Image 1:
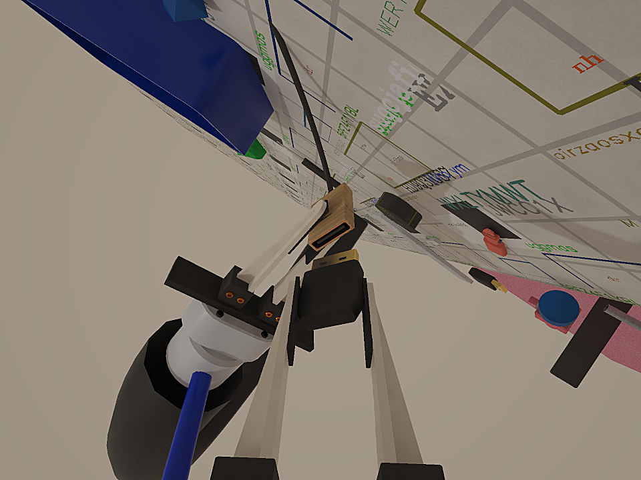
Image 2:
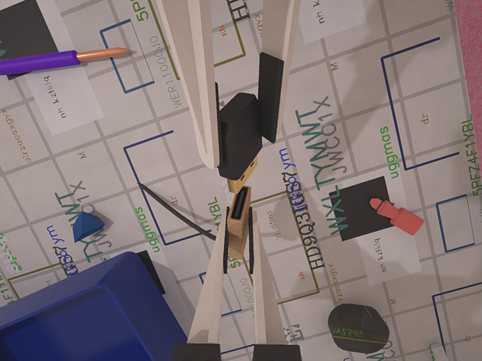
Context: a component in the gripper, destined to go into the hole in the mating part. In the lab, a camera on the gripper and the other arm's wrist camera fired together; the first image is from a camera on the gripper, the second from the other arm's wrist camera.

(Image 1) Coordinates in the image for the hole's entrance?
(330, 235)
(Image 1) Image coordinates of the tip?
(335, 257)
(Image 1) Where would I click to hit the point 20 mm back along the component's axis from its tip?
(331, 284)
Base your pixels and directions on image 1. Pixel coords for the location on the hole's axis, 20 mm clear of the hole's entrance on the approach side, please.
(330, 260)
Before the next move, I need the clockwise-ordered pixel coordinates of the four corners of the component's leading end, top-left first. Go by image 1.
(312, 259), (356, 248), (359, 255), (316, 266)
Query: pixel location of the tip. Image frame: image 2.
(244, 177)
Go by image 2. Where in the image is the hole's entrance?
(239, 202)
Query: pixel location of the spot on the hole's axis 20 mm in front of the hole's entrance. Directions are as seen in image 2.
(239, 176)
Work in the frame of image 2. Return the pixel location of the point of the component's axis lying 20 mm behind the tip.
(240, 146)
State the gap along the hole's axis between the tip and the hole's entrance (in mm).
17.7
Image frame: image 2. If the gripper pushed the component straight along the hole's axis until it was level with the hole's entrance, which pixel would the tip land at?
(243, 200)
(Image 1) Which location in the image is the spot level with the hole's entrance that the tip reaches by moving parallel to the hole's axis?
(335, 236)
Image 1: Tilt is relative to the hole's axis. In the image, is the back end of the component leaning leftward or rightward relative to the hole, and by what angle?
Leftward, 5°
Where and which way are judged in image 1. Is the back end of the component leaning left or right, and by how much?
Left, 5°
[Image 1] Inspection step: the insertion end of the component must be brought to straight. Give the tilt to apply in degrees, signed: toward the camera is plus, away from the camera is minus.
3°
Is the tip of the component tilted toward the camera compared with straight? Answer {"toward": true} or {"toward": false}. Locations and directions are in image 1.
{"toward": false}
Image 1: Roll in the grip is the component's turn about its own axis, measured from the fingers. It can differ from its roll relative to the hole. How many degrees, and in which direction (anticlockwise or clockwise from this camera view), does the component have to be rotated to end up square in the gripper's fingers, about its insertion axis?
23°, clockwise
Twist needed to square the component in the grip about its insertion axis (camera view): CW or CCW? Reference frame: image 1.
CW
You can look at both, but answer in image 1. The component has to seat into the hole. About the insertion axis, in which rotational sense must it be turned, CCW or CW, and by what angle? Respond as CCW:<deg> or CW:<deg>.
CCW:17
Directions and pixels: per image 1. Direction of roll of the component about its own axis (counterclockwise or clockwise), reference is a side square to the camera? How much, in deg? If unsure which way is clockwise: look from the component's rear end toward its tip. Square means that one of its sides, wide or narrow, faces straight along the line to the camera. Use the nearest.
28 deg counterclockwise
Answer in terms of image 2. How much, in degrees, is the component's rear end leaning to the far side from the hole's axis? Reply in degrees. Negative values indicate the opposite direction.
-1
